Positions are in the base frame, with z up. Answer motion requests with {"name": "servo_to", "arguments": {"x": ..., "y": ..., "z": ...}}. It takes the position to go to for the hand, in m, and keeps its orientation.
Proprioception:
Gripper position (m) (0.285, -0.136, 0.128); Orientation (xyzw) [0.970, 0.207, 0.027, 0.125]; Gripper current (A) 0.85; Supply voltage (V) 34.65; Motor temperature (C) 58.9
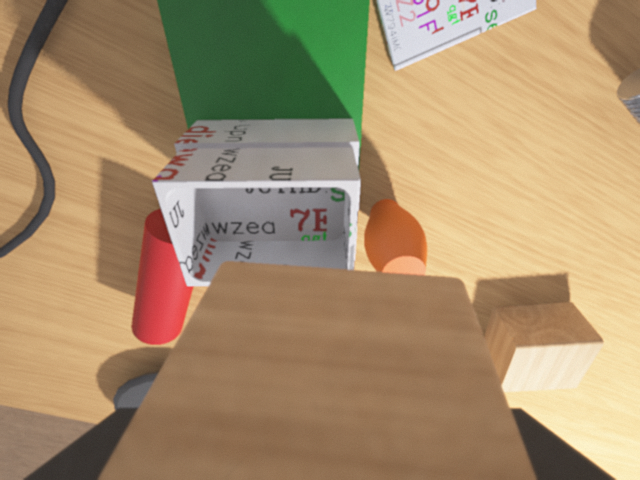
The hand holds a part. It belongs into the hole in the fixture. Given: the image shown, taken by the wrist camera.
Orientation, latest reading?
[0.970, 0.207, 0.027, 0.125]

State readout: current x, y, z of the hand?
(0.285, -0.136, 0.128)

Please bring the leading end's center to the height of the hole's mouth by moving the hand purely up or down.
{"name": "servo_to", "arguments": {"x": 0.285, "y": -0.136, "z": 0.091}}

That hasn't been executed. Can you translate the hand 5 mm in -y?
{"name": "servo_to", "arguments": {"x": 0.285, "y": -0.141, "z": 0.128}}
